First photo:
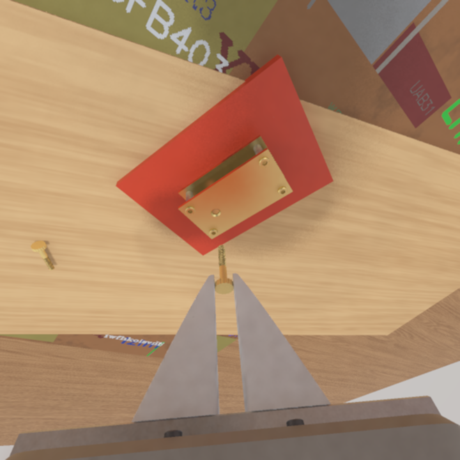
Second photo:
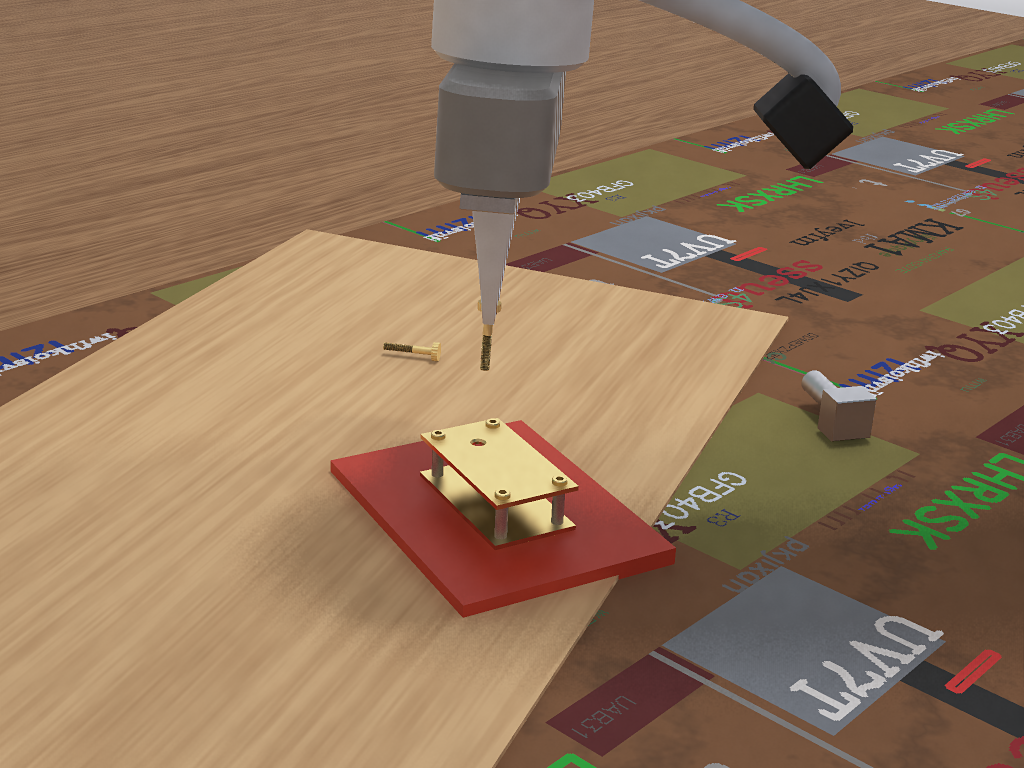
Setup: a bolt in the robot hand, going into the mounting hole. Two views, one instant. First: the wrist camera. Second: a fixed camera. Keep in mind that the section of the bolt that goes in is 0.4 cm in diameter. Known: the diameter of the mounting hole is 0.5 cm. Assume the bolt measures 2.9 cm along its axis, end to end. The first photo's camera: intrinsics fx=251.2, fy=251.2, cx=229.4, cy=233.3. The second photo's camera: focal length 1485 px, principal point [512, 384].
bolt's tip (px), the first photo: [221, 247]
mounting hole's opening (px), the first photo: [215, 212]
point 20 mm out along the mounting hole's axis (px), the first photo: [219, 233]
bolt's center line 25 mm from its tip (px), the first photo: [223, 282]
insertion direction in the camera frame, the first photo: [-0.14, -0.69, 0.71]
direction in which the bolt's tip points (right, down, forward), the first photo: [-0.07, -0.67, 0.74]
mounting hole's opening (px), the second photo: [478, 442]
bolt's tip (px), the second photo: [484, 369]
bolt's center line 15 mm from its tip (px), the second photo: [487, 334]
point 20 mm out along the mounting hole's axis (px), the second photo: [479, 399]
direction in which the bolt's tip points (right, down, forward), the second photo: [-0.08, 0.93, 0.36]
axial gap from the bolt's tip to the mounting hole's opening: 34 mm
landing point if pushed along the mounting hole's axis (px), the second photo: [482, 442]
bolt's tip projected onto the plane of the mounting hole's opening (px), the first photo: [215, 211]

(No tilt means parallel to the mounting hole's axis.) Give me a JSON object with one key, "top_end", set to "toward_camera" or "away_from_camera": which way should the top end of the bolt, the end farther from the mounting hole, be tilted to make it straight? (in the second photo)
{"top_end": "toward_camera"}

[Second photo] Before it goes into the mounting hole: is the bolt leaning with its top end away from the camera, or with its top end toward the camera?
away

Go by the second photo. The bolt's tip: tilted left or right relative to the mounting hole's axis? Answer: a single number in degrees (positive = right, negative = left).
-2

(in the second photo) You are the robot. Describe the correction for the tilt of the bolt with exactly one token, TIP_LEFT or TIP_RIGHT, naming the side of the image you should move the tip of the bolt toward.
TIP_RIGHT

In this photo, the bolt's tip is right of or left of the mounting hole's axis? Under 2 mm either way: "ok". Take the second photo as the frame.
ok

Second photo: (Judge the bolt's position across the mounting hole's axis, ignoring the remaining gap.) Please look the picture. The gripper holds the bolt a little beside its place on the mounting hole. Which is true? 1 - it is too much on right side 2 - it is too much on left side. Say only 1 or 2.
1
